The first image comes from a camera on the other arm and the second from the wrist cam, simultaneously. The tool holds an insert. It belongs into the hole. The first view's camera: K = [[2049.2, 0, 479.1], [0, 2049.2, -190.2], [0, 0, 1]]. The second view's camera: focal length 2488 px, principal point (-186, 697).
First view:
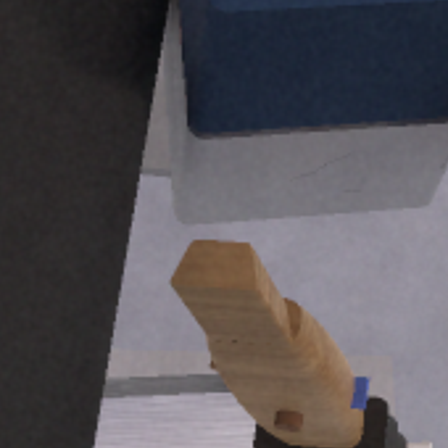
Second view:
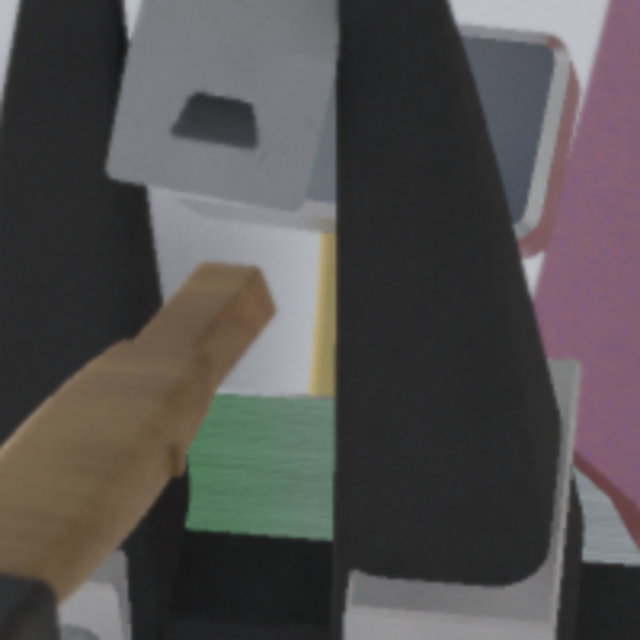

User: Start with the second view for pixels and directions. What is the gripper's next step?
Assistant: Tilt the insert's tail end 16° right and 3° to the near side, pivoting on its tip. Turn it 14° clockwise, as seen from its tail end. Move the insert 2.7 mm left and 0.7 mm to the near side. Then push it straight in.
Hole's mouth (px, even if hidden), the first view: (296, 116)
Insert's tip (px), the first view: (217, 263)
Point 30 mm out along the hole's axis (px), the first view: (249, 287)
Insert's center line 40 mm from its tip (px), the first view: (326, 434)
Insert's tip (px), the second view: (232, 286)
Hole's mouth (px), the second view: (218, 121)
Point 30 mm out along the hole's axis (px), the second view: (178, 327)
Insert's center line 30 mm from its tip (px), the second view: (27, 534)
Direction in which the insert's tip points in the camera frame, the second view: [0.47, -0.55, 0.69]
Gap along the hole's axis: 22.4 mm
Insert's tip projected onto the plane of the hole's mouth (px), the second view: (256, 137)
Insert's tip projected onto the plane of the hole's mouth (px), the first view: (247, 130)
